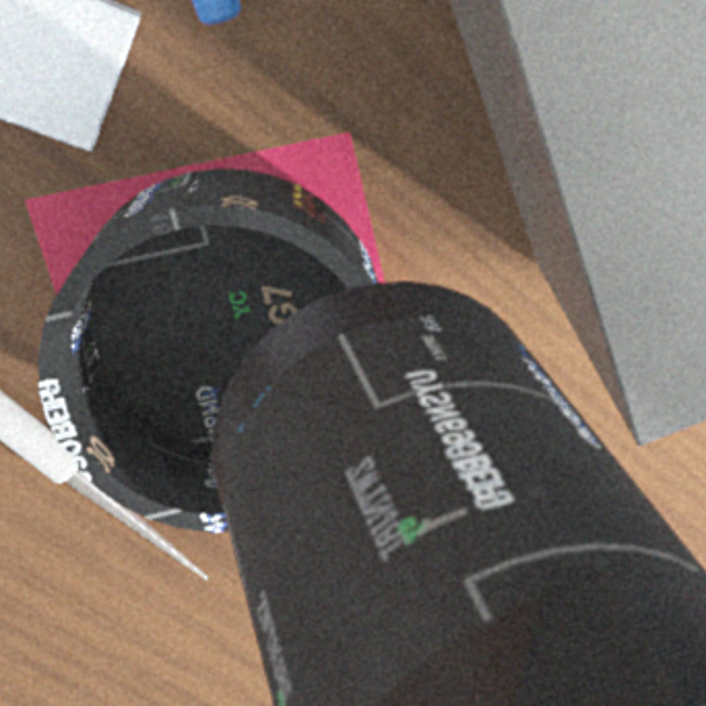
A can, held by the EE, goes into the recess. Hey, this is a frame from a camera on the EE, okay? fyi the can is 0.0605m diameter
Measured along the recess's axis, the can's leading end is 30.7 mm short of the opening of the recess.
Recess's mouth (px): (222, 375)
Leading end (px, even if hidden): (380, 429)
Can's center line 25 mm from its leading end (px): (418, 503)
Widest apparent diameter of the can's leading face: 312 px
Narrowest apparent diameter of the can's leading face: 257 px
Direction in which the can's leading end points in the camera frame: [-0.36, -0.44, 0.82]
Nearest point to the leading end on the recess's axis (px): (212, 433)
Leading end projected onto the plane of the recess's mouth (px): (370, 373)

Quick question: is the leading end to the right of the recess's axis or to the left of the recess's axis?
Right

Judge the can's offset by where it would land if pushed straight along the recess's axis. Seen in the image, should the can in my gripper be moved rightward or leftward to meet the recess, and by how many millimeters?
Leftward, 29.6 mm

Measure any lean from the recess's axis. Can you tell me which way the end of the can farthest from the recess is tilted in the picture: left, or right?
Right

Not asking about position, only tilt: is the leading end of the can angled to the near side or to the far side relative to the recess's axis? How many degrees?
8 degrees to the near side

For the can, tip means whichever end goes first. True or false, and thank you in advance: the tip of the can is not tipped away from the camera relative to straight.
True
